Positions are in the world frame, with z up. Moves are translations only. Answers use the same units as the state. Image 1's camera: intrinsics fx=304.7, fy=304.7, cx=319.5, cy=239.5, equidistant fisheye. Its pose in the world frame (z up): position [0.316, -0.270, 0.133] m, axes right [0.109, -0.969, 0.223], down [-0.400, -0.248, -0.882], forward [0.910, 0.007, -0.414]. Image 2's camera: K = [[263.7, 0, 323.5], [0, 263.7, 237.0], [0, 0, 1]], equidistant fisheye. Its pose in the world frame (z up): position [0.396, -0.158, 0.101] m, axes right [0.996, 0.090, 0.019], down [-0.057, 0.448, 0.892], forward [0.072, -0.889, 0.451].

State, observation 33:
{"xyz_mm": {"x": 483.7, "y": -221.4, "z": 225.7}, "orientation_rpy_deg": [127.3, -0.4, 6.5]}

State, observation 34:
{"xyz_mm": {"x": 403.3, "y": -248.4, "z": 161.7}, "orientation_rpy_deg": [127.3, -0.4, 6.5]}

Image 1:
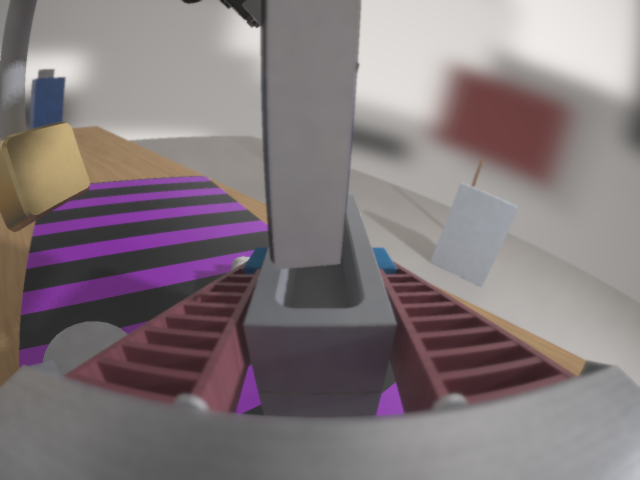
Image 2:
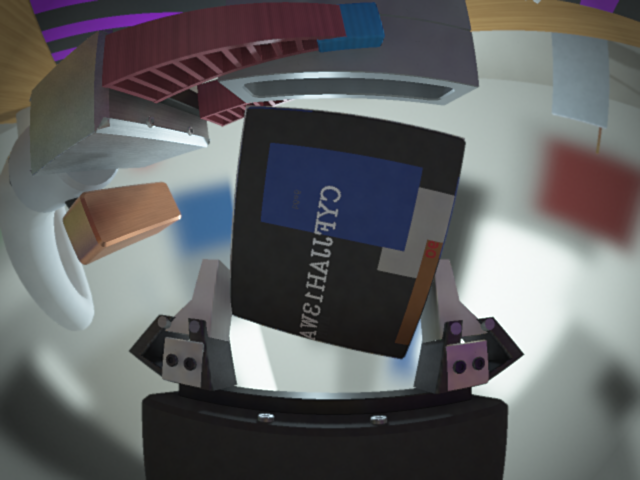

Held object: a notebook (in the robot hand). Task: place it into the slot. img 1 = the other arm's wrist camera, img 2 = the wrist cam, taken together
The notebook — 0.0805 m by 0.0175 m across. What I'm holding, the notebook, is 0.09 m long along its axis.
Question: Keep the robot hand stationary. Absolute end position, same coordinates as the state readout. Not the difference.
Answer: {"x": 403.3, "y": -248.4, "z": 161.7}
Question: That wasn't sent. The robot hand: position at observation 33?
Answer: {"x": 483.7, "y": -221.4, "z": 225.7}
